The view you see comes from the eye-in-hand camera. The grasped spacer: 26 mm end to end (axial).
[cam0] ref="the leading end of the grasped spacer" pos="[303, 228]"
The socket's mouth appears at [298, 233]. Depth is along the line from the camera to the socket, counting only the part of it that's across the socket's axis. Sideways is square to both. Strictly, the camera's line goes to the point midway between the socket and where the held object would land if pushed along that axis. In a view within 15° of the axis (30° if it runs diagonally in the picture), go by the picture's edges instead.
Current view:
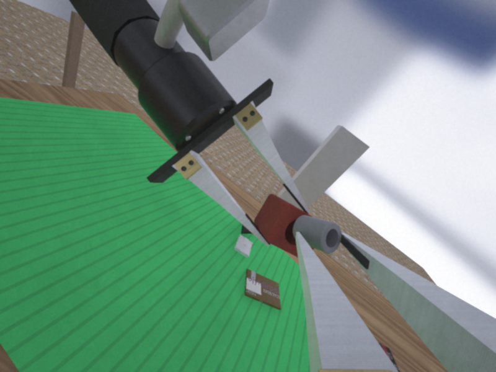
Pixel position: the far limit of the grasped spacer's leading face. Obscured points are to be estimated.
[310, 235]
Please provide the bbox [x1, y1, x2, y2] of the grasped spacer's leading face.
[293, 215, 312, 242]
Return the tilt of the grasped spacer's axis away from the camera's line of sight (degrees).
48.2
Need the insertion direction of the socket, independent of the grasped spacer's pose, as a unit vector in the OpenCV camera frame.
[-0.22, -0.14, 0.97]
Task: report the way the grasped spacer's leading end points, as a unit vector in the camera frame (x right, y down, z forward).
[-0.51, -0.05, 0.86]
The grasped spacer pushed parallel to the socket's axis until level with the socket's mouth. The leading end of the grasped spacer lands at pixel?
[300, 227]
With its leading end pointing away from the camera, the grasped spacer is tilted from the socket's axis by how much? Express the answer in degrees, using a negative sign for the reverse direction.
-11.2
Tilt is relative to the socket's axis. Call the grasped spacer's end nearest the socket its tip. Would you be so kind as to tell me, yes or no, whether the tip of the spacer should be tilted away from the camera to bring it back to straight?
Yes
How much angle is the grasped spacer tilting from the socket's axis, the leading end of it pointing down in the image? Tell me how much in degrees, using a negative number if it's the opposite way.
14.6
